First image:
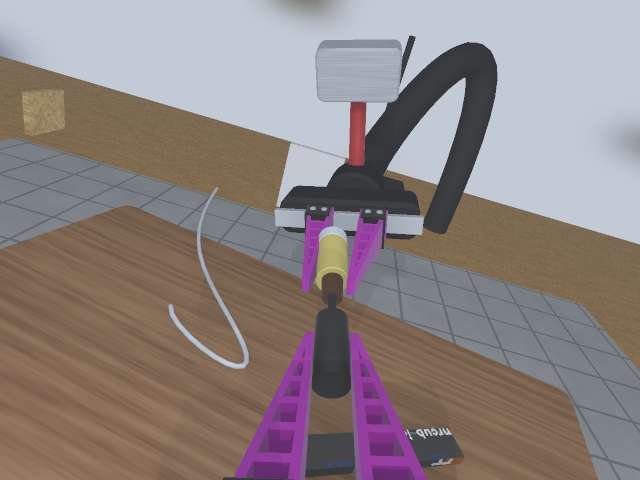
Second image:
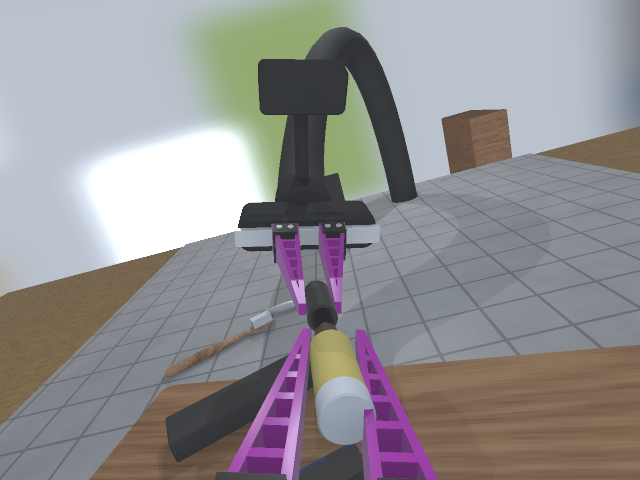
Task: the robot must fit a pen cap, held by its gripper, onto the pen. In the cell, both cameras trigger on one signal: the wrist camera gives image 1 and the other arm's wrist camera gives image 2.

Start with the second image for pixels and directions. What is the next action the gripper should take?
It's lined up and straight, so slide it straight on.
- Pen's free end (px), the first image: [332, 309]
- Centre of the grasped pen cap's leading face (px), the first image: [332, 319]
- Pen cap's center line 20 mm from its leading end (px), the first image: [331, 352]
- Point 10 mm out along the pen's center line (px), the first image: [331, 324]
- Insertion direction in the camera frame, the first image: [0.03, -0.51, 0.86]
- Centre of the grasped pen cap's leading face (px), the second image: [322, 319]
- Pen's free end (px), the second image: [324, 325]
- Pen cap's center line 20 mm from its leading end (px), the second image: [319, 303]
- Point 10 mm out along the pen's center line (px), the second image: [322, 316]
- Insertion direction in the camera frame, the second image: [0.09, 0.22, -0.97]
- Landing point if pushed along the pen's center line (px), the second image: [324, 325]
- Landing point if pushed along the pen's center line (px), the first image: [332, 309]
